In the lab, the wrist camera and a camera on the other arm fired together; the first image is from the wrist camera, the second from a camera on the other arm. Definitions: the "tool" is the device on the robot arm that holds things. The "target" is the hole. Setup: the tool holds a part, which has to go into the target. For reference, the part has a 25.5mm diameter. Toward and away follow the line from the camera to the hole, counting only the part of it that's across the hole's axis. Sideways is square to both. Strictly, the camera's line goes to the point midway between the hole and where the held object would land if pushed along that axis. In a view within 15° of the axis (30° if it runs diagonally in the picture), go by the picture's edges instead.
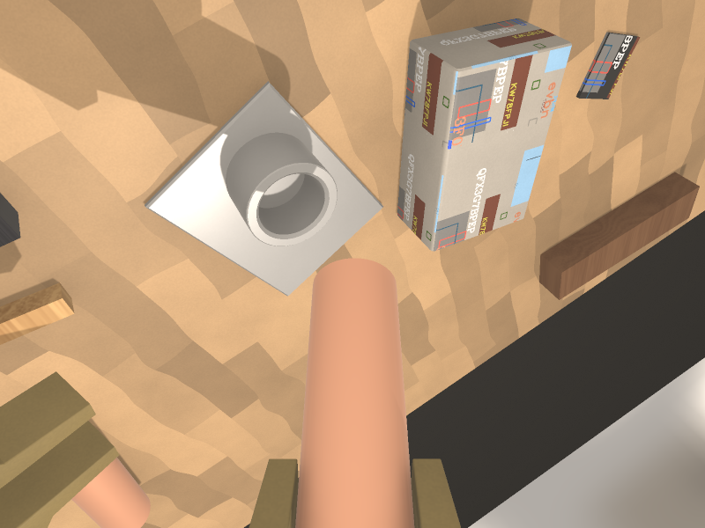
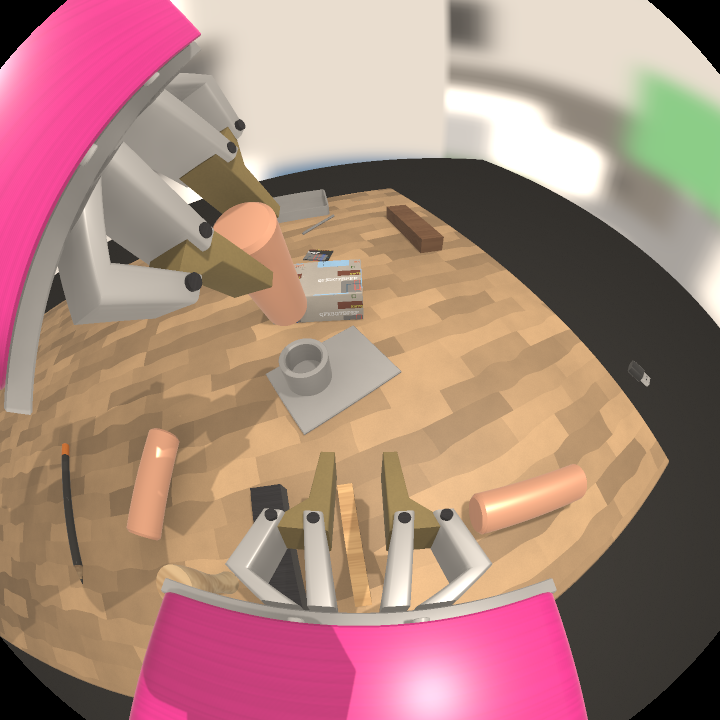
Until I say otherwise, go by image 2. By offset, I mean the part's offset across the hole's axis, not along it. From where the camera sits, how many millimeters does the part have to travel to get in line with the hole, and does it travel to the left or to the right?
1.1 mm, to the right

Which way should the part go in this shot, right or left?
It should go right.

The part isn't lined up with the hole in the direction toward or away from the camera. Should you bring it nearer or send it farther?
Nearer

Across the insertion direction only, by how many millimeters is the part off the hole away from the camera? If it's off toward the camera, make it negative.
+1.3 mm

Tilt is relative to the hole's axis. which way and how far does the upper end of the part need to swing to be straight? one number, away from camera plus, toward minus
+27°

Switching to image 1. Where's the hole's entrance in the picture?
(293, 207)

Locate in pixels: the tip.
(354, 282)

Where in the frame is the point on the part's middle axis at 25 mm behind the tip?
(354, 349)

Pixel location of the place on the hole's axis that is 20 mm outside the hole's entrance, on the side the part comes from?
(316, 238)

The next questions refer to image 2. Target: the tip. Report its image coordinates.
(286, 306)

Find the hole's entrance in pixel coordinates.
(303, 356)

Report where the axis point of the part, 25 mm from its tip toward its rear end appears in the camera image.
(276, 288)

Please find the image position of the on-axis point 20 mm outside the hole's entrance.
(297, 337)

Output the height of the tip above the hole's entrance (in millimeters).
46.0

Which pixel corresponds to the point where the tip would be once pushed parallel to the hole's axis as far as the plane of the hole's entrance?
(301, 355)

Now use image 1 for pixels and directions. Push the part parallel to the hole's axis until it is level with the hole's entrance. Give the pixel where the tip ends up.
(295, 203)

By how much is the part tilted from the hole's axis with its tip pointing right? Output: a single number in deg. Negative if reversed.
26
